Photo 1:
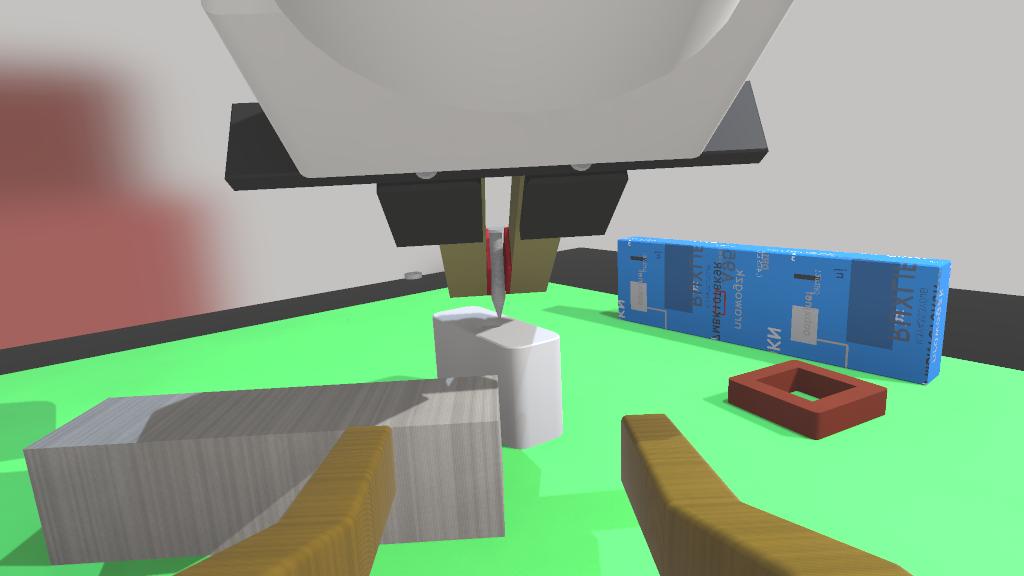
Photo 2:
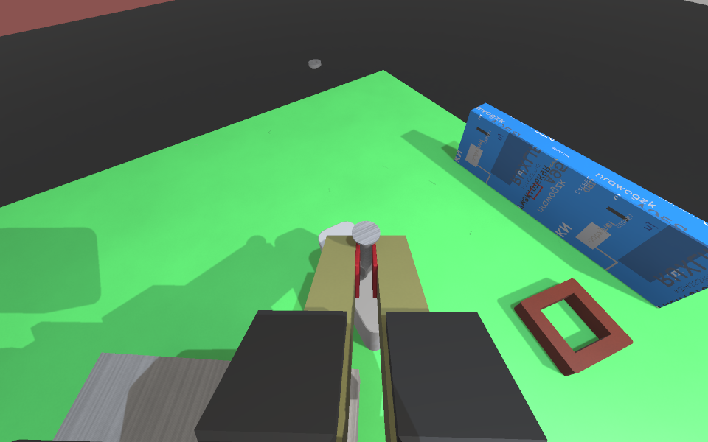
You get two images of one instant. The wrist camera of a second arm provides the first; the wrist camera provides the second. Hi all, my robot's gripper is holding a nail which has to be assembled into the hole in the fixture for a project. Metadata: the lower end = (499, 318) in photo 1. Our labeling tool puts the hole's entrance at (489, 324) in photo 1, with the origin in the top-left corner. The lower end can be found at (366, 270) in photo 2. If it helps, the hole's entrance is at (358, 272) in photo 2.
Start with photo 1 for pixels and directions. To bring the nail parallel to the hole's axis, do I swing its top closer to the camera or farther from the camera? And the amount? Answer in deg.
0°
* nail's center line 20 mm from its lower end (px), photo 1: (496, 265)
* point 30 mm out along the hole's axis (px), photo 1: (485, 245)
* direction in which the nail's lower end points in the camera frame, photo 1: [0.05, 0.98, 0.21]
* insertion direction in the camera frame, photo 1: [0.05, 0.98, 0.21]
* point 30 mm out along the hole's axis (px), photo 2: (356, 240)
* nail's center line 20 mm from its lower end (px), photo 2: (366, 249)
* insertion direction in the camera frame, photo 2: [0.03, 0.60, 0.80]
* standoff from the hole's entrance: 2.3 mm
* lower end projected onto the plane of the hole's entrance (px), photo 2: (366, 272)
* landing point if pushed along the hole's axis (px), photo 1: (499, 324)
